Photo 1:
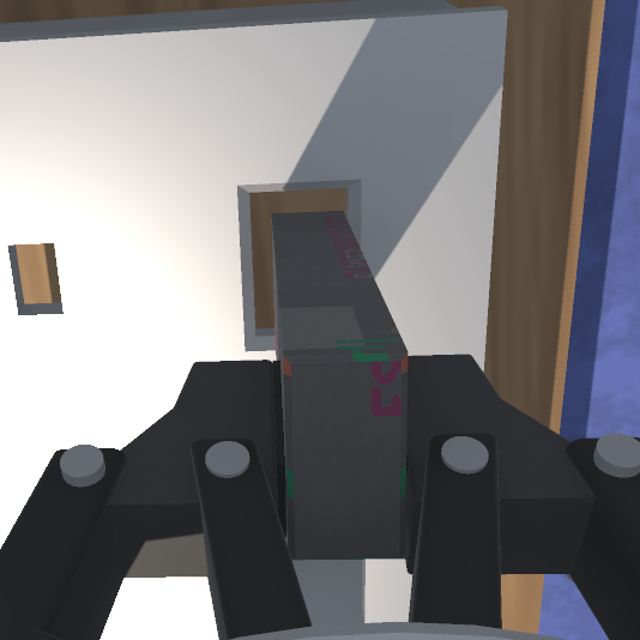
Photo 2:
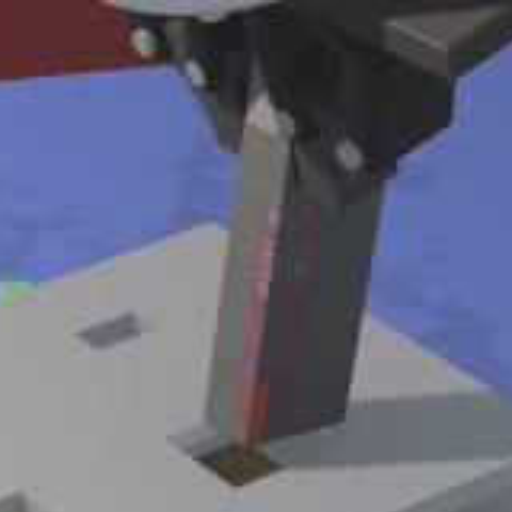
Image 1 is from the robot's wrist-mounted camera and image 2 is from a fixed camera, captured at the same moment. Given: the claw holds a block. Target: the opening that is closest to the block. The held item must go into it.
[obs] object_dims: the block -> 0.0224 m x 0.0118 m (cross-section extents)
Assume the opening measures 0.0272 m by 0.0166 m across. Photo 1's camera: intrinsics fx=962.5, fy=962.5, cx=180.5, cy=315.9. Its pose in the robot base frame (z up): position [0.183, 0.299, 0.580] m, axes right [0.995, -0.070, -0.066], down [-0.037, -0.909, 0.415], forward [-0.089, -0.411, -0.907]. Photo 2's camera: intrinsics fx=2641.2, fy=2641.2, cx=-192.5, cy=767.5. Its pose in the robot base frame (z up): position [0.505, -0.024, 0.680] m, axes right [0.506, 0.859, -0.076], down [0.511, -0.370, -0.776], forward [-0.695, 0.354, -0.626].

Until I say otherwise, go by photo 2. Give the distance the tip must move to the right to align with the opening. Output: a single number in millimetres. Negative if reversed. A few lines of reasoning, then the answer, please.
Tip at (273, 423), opening at (269, 434)
Gap along the axis ≈ 2.9 mm
Pushed straight in, it lands at (272, 437)
Its miss has a component of 3.2 px to the right
Scale that way ≈ 5.68 px/mm
Offset = 3.2 / 5.68 = 0.6 mm
Answer: -0.6
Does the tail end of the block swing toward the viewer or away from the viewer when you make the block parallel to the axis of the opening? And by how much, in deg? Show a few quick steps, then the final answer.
If it were straight, the block would be seen about 58° from end-on
It's seen about 63° from end-on
Its tail end leans 63 - 58 = 5° away from the viewer, so its tip points toward the viewer
Answer: toward, 5°
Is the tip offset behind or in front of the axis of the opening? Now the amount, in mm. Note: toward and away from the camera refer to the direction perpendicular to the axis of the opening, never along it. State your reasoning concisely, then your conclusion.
Photo 2: tip at (273, 423), opening at (269, 434)
Photo 1: tip at (308, 276), opening at (300, 269)
Let g be the gap along the axis, d the offset away from photo 2's camera, and s the offset to the right in photo 2
s ≈ 0.6 mm
In photo 2 it looks 1.9 mm out along the axis: 0.85 g + 0.53 d = 1.9
In photo 1 it looks 1.4 mm out along the axis: 0.37 g - 0.66 d - 0.66 s = 1.4
Solving: g = 2.9 mm, d = -1.1 mm
Answer: in front, 1.1 mm
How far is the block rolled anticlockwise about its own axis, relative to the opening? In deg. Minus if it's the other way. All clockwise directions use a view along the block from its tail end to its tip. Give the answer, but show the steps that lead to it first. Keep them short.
Across its tip, its midline runs from (226, 436) to (319, 411)
Matched to the opening, that would run from (226, 436) to (319, 411)
So it's rolled about 0°
Answer: 0
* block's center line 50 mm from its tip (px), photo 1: (329, 380)
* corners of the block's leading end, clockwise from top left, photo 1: (275, 216), (338, 214), (339, 333), (278, 335)
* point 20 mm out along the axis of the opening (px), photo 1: (306, 317)
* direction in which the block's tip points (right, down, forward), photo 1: [0.07, -0.29, 0.95]
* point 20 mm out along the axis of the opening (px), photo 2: (273, 336)
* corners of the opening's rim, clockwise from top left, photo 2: (180, 439), (300, 391), (359, 429), (237, 480)
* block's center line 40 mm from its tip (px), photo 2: (306, 212)
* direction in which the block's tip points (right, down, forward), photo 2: [-0.04, 0.82, 0.58]
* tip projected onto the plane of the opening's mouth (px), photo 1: (307, 269)
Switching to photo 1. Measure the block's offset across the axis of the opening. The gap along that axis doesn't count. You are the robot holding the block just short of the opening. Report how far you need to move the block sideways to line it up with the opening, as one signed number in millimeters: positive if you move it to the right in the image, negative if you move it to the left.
-1.1 mm
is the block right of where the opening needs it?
yes
